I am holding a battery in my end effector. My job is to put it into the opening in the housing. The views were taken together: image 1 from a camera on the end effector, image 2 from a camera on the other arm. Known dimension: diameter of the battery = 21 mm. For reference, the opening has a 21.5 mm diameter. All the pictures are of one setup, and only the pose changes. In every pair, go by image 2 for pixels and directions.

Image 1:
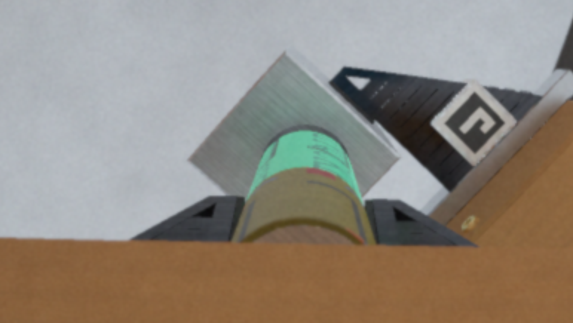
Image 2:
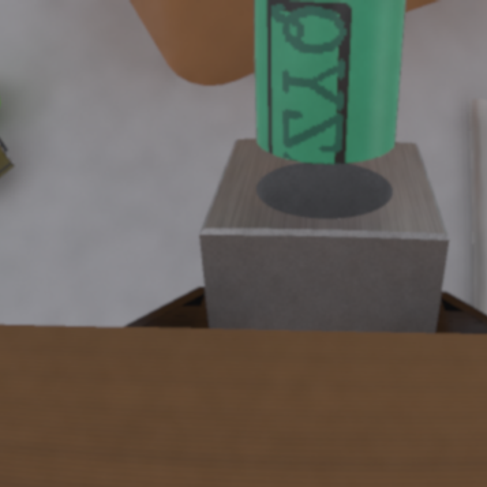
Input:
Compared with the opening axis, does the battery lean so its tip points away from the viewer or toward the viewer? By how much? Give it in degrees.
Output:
0 degrees
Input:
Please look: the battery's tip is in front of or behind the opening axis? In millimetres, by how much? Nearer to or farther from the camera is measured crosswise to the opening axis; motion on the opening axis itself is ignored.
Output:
0.0 mm
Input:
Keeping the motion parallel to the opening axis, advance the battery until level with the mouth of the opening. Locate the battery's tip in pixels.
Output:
(324, 187)

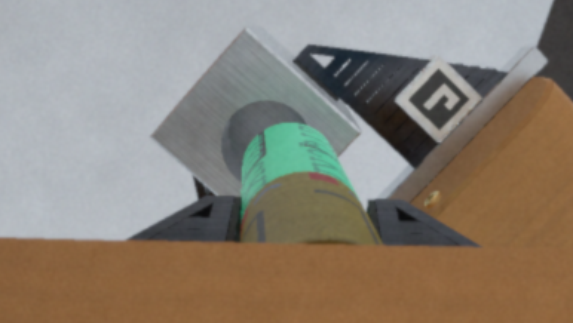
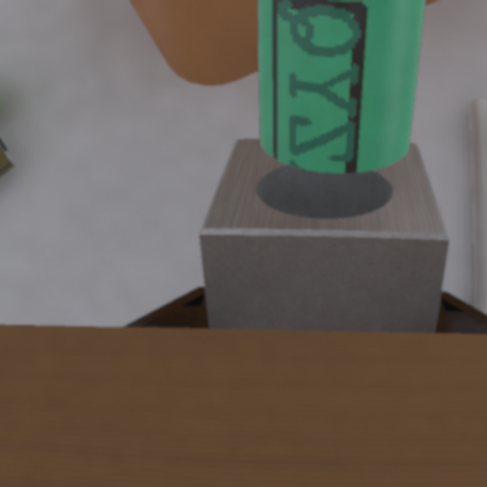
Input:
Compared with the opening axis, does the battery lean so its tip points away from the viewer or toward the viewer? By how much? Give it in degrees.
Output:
Away, 5 degrees
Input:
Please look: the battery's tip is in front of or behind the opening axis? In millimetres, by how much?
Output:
In front, 6.4 mm
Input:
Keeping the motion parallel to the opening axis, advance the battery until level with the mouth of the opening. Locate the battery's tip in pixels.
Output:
(332, 205)

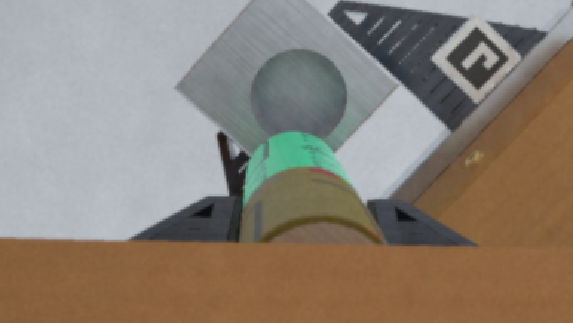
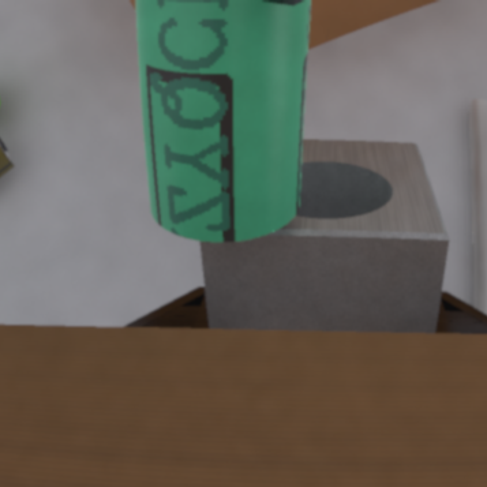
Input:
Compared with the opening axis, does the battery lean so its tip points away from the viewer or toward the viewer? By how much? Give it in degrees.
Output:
Away, 3 degrees
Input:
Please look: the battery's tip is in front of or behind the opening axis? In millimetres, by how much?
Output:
In front, 10.0 mm
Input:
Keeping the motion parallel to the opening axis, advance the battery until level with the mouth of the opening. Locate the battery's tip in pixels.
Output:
(226, 219)
